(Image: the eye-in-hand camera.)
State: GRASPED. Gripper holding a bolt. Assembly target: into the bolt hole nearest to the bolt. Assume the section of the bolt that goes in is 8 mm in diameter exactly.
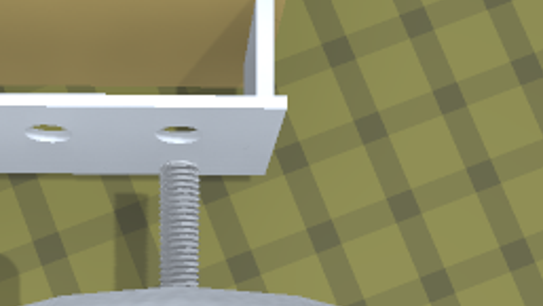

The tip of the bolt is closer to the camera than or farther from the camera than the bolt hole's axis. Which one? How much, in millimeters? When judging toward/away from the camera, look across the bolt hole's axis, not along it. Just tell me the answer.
Farther, 0.8 mm
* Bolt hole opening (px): (179, 134)
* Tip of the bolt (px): (179, 166)
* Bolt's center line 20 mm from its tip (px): (179, 267)
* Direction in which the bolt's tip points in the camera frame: [0.00, -0.99, 0.10]
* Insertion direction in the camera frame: [0.01, -0.99, 0.10]
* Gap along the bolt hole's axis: 6.0 mm
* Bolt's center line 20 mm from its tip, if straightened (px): (178, 267)
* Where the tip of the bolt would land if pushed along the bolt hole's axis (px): (179, 136)
